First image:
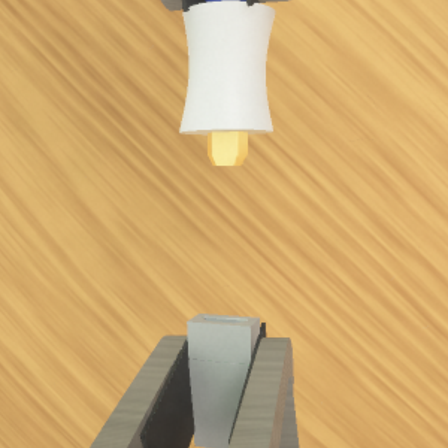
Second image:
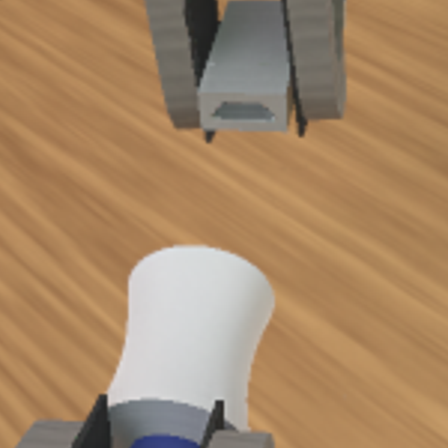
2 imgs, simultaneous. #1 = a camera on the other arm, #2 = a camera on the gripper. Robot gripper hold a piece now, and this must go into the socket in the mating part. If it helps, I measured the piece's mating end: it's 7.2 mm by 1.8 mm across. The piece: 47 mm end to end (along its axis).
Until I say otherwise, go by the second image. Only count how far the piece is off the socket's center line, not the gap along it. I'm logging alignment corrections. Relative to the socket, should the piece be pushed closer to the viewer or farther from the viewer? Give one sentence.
It should be pushed closer to the viewer.
